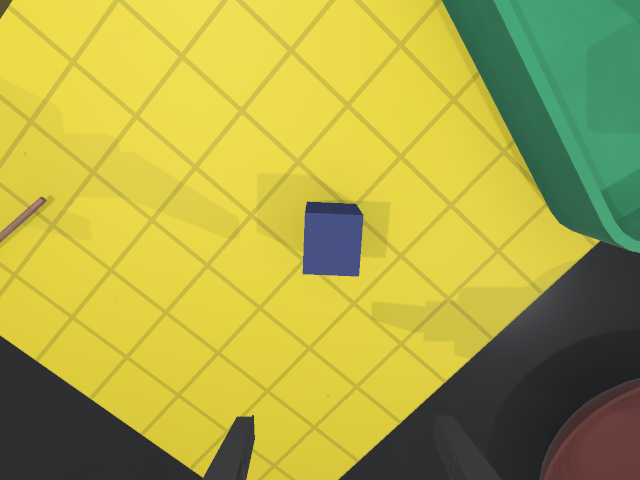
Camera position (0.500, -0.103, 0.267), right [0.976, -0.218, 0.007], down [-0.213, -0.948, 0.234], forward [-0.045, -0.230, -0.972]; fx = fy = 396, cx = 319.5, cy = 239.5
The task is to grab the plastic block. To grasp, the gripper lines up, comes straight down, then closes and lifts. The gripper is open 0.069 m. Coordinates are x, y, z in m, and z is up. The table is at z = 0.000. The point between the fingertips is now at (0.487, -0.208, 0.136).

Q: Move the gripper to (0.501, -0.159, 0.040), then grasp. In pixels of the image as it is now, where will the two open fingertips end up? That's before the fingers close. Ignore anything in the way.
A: (280, 240) and (397, 239)

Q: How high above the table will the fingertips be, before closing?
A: 0.040 m

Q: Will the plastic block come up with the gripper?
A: Yes
